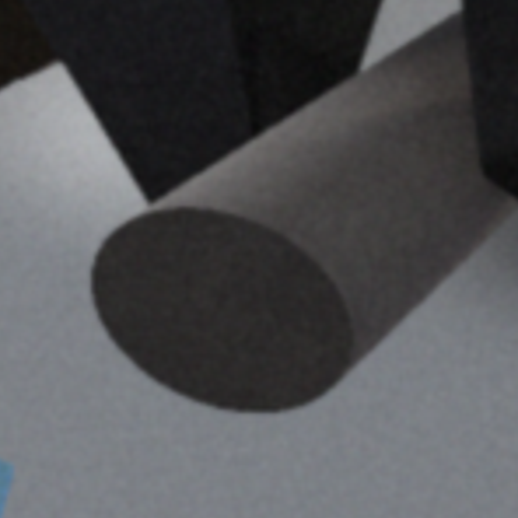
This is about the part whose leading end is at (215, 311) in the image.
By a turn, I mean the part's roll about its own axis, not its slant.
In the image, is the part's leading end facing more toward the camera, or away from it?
Toward

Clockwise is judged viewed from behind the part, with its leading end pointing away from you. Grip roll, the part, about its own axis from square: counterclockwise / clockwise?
Counterclockwise
